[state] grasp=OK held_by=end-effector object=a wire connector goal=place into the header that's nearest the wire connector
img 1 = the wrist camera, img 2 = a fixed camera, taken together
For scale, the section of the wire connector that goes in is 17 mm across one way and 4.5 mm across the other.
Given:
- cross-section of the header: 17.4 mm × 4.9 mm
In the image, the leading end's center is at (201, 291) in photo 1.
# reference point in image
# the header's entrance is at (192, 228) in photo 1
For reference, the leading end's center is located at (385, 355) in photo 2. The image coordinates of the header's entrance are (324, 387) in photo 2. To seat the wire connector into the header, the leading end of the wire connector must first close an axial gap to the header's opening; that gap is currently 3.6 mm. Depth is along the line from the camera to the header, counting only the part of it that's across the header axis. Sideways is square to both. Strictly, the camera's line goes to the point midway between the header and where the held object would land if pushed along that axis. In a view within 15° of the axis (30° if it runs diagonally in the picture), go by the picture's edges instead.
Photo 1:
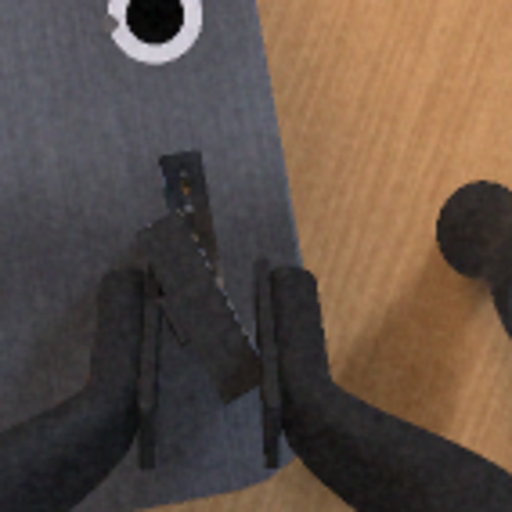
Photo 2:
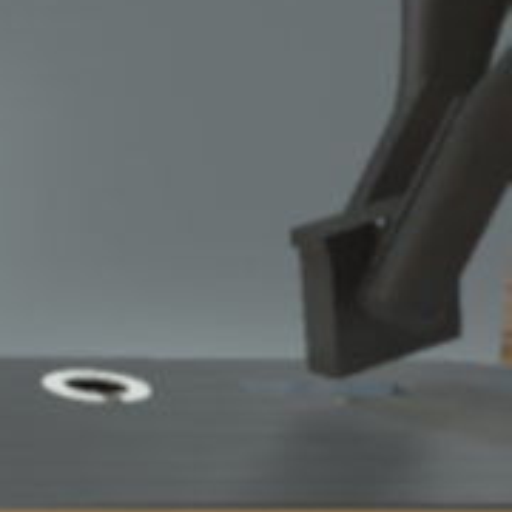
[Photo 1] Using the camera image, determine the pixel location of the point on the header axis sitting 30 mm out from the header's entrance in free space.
(201, 308)

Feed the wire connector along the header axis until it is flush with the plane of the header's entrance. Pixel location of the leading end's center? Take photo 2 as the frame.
(380, 388)

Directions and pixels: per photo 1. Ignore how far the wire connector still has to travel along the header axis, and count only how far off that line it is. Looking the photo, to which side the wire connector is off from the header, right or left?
Right

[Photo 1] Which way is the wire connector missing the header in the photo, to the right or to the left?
It's missing it to the right.

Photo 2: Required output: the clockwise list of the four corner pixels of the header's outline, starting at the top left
(235, 380), (393, 381), (414, 395), (253, 393)

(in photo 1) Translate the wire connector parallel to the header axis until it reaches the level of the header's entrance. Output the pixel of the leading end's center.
(200, 282)

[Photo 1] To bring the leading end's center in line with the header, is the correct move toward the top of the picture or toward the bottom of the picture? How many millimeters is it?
6.1 mm up

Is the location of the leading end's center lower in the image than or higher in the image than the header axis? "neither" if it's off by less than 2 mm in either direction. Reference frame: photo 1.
Lower

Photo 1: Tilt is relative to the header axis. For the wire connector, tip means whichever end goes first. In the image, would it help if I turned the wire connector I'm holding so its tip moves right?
No

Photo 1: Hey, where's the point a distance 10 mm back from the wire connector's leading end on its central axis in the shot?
(200, 300)

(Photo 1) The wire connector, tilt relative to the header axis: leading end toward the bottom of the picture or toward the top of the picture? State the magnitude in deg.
11.2 deg down

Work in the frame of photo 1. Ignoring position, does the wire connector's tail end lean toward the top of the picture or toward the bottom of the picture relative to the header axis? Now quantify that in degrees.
11.2 deg up

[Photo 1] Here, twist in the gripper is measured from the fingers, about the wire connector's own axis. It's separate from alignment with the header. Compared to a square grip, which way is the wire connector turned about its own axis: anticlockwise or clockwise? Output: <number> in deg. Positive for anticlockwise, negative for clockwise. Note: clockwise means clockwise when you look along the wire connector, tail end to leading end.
28.9

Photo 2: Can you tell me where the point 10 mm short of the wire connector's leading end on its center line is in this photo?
(380, 264)

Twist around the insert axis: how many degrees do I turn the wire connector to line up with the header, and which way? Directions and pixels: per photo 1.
19.2°, clockwise

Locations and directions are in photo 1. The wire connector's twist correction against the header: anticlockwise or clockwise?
The twist correction is clockwise.

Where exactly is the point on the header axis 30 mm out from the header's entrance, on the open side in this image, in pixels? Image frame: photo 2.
(361, 103)
